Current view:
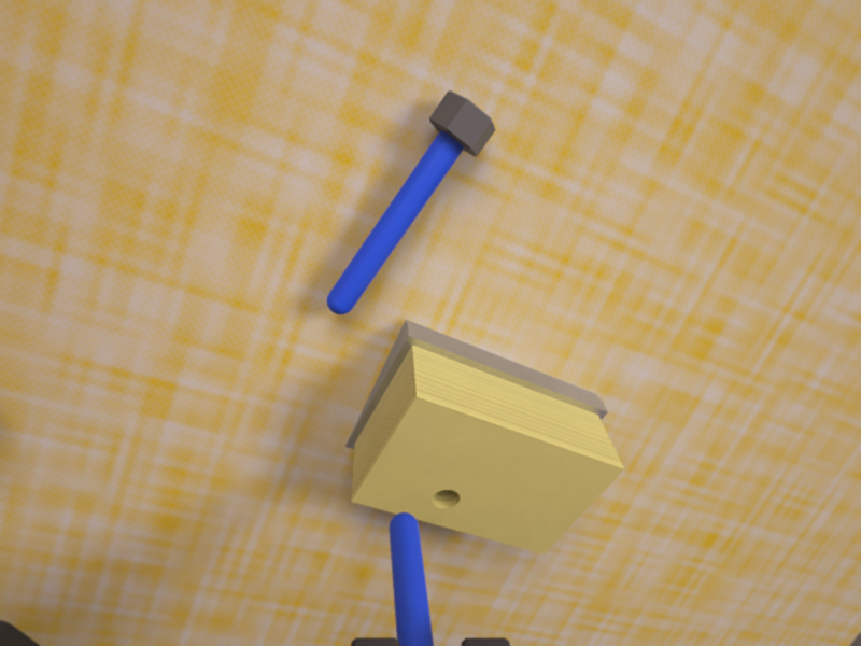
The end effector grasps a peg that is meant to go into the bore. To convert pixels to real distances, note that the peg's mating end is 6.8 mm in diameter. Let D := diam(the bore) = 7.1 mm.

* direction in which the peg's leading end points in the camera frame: [-0.13, -0.53, 0.84]
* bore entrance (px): [446, 499]
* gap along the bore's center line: 9 mm
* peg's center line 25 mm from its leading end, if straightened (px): [406, 622]
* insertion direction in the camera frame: [-0.07, -0.53, 0.84]
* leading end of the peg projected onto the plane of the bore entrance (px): [401, 484]

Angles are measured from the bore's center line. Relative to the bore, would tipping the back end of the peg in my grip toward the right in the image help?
No

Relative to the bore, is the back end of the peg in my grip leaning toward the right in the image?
Yes

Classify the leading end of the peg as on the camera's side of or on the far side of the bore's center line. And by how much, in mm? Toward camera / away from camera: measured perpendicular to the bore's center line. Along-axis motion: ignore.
camera's side, 7 mm

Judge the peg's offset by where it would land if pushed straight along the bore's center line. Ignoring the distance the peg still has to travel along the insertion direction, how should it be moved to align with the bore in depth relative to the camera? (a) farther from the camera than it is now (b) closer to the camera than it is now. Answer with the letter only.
a
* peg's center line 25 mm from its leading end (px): [413, 621]

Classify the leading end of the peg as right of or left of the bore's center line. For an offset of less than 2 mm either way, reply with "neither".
left

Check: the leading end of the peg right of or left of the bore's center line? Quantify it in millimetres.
left, 11 mm
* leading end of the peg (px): [402, 515]
